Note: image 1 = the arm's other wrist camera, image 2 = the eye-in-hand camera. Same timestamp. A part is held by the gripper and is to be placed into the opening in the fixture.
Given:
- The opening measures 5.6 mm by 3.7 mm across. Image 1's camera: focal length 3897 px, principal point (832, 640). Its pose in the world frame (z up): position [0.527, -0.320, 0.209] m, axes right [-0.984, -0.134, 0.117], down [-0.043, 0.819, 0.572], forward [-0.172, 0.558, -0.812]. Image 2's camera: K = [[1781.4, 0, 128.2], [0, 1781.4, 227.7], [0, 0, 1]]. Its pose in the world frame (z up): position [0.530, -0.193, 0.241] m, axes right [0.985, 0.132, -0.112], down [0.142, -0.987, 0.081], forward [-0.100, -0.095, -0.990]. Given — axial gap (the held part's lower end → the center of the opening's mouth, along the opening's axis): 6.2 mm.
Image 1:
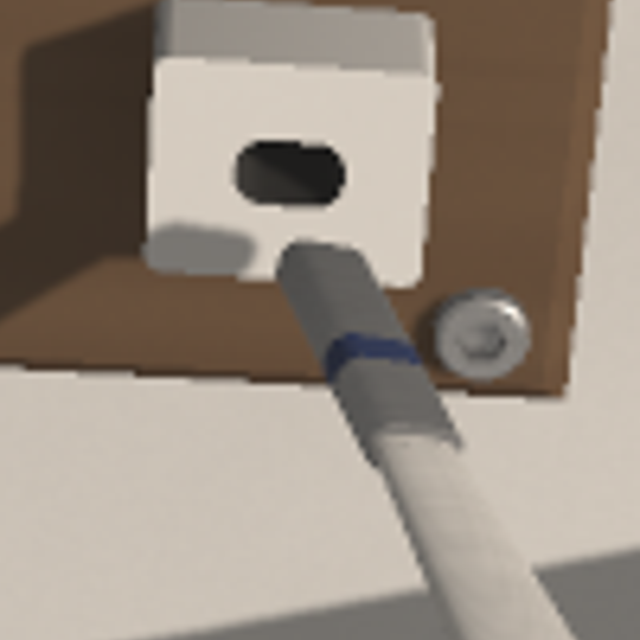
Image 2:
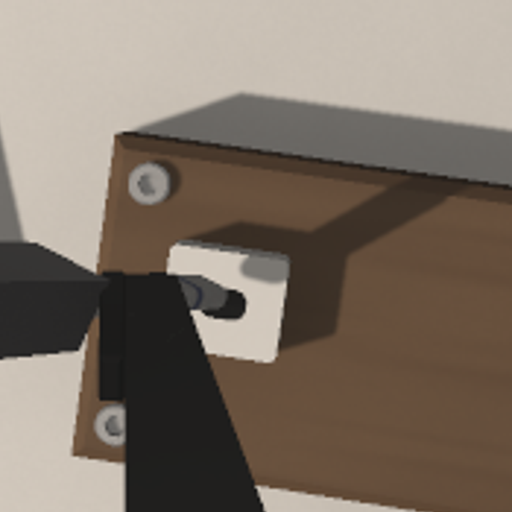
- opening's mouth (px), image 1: (289, 174)
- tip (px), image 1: (320, 266)
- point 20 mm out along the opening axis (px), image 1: (291, 369)
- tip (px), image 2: (208, 292)
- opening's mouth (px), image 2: (222, 303)
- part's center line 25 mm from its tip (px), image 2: (131, 294)
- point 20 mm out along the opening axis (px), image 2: (212, 325)
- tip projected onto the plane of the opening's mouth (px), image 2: (211, 286)
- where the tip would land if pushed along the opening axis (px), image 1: (318, 208)

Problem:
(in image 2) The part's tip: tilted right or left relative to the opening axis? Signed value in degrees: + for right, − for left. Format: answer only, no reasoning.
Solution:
15.2

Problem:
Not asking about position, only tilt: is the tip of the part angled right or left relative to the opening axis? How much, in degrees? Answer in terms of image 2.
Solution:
15.2 degrees right

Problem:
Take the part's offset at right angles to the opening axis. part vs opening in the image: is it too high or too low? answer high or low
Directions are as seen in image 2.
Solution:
high

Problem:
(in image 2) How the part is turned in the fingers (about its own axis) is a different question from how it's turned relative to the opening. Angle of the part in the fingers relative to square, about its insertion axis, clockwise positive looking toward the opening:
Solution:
+25.9°

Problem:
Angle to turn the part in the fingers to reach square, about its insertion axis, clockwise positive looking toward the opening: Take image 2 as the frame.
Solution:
-25.9°

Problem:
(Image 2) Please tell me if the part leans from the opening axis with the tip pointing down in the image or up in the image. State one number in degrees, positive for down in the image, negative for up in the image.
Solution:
5.7

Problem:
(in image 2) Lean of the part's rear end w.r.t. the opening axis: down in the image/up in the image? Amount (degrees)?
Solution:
5.7 degrees up

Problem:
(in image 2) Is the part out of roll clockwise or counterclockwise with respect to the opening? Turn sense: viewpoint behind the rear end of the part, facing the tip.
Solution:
clockwise

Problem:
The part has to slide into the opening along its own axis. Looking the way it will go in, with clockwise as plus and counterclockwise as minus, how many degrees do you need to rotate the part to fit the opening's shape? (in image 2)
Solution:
-16.0°

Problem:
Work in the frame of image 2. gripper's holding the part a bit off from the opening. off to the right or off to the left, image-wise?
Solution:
to the left

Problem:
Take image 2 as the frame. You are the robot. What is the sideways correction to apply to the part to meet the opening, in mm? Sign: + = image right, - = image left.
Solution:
+1.4 mm

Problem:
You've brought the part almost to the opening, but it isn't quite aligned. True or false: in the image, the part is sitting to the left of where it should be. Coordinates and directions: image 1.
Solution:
False

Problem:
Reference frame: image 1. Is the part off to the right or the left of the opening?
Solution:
It's off to the right.

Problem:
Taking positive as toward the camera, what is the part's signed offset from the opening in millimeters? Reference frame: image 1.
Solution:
-2.1 mm

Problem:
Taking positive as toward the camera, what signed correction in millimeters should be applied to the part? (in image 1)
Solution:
+2.1 mm

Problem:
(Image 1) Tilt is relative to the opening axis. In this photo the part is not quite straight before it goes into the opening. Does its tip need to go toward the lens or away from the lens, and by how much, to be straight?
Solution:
Away from the lens, 4.9°

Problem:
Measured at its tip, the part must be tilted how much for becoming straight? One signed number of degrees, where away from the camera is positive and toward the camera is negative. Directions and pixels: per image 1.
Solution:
+4.9°
